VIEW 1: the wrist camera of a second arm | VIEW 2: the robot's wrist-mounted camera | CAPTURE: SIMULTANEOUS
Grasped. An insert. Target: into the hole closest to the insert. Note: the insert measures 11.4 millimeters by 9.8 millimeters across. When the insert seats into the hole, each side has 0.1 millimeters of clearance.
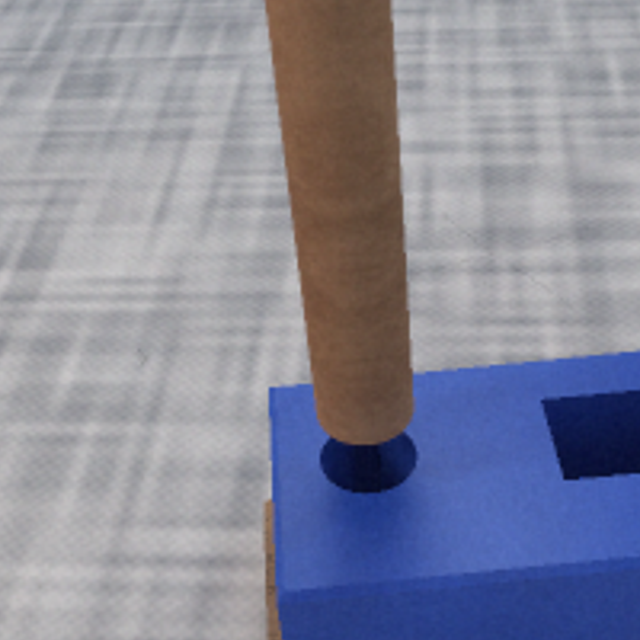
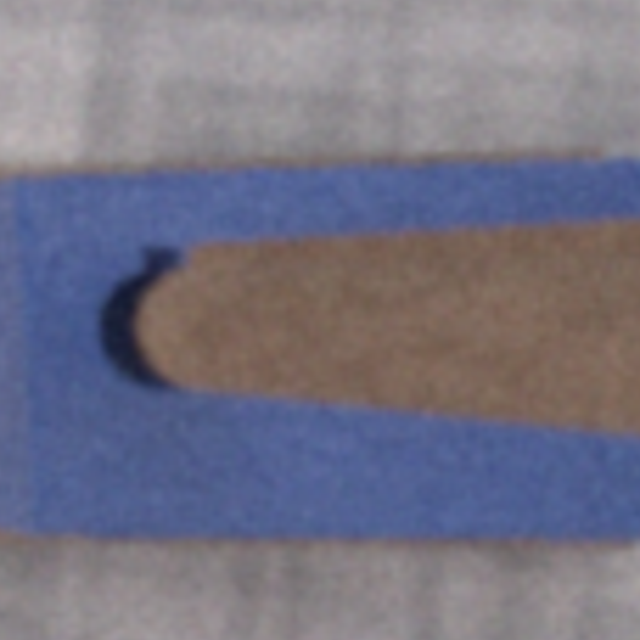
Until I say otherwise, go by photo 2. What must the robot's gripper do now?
It's lined up and straight, so push it straight in.
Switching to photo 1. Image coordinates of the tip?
[365, 410]
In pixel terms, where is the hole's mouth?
[368, 456]
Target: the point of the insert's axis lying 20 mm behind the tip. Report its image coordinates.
[351, 256]
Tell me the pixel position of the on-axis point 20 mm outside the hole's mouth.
[356, 307]
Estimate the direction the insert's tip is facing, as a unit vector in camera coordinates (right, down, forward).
[0.09, 0.78, 0.62]
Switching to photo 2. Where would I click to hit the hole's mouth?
[166, 329]
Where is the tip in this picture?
[207, 327]
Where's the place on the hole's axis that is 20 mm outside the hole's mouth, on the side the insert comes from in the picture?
[304, 325]
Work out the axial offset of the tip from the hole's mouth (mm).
6.5
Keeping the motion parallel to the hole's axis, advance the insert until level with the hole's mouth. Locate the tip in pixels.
[167, 328]
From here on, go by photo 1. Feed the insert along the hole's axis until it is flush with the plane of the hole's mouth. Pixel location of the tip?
[368, 456]
